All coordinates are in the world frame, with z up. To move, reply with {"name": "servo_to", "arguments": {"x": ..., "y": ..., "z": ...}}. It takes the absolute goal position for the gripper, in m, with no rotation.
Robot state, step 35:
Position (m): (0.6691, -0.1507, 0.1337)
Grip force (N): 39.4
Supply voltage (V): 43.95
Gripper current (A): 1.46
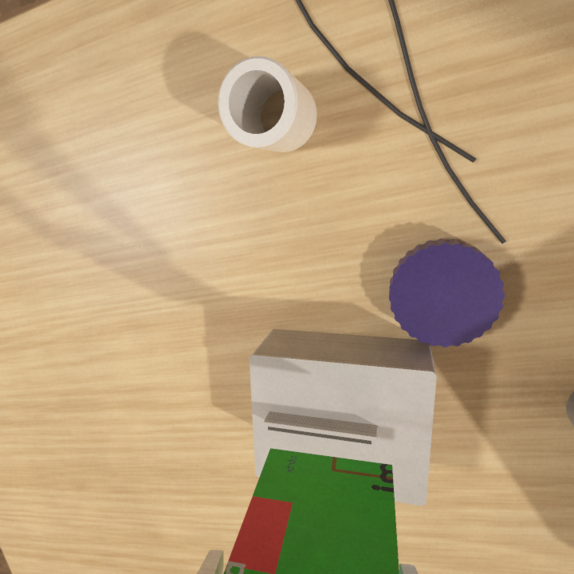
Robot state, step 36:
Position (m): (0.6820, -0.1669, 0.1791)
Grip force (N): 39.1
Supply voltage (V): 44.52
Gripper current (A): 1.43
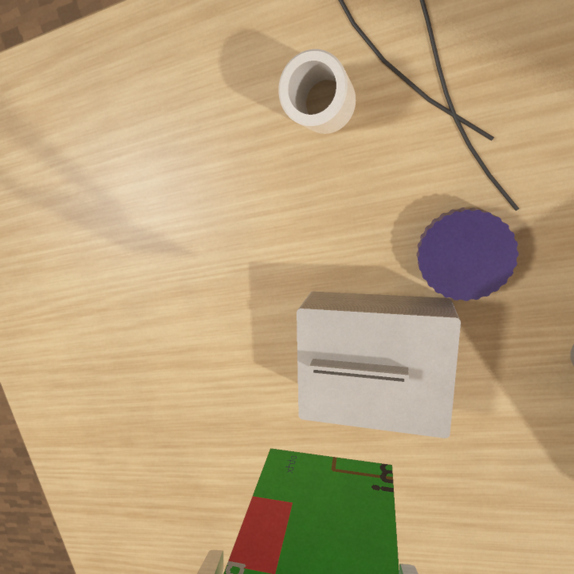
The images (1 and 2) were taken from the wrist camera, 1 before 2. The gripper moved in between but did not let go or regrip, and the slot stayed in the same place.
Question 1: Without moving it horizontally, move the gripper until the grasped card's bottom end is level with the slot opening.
{"name": "servo_to", "arguments": {"x": 0.6820, "y": -0.1669, "z": 0.1045}}
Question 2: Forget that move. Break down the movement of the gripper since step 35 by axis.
(0.0129, -0.0162, 0.0454)
